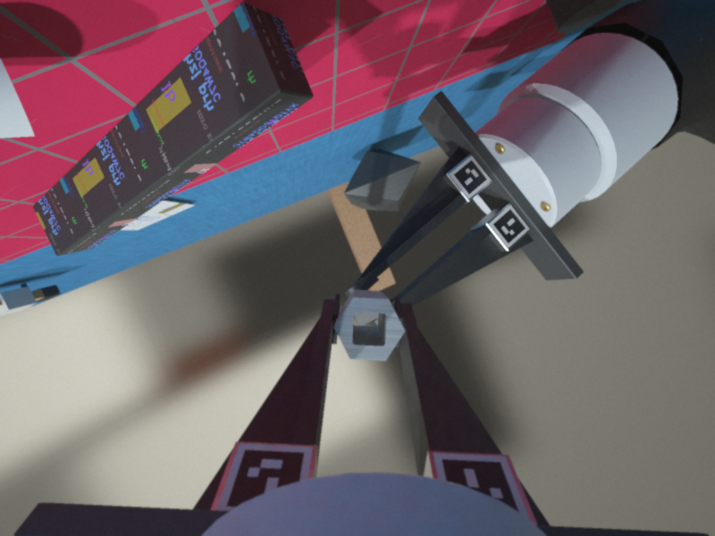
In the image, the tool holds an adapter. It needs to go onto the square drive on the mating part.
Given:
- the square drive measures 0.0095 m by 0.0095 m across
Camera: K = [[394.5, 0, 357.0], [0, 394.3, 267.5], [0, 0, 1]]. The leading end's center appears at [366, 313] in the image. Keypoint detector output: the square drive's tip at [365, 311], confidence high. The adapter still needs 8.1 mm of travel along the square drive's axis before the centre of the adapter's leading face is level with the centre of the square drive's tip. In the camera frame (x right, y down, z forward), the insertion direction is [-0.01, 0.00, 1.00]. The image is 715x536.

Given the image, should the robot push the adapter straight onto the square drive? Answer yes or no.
No. Turn the adapter 28° counterclockwise, as seen from its rear end. Then slide it straight on.
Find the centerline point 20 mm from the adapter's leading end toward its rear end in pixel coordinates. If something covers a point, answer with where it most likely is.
[367, 320]
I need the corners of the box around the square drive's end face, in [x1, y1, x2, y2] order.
[350, 296, 380, 326]
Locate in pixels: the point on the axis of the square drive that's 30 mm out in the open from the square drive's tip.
[368, 321]
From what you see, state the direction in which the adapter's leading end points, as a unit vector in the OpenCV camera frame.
[-0.01, 0.00, 1.00]
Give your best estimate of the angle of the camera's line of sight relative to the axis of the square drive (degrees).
7
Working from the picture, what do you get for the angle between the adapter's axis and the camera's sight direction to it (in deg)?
7
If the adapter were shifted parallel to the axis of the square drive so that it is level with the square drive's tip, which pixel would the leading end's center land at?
[365, 311]
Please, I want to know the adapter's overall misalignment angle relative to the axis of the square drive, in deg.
0
